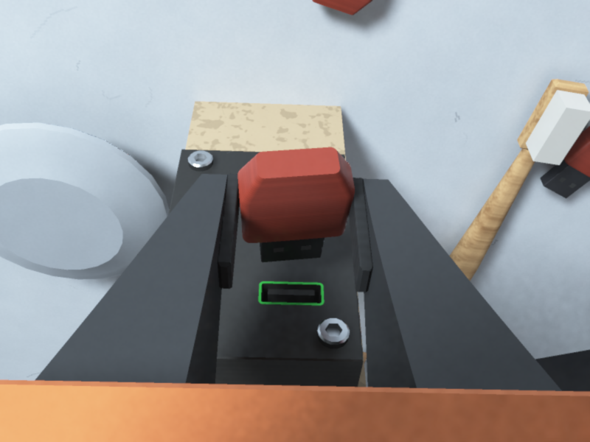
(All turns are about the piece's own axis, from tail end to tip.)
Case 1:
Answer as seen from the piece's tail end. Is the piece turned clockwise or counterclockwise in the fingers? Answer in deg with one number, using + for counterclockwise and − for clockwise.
+7
